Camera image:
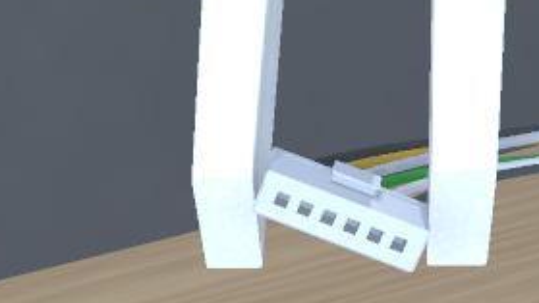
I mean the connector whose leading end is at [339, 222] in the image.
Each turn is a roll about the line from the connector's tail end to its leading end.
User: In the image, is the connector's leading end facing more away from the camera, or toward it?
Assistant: toward
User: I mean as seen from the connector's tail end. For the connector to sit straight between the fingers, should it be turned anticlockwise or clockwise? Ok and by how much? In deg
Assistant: clockwise, 22.5°
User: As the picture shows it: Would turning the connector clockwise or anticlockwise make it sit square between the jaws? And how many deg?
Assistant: anticlockwise, 22.5°
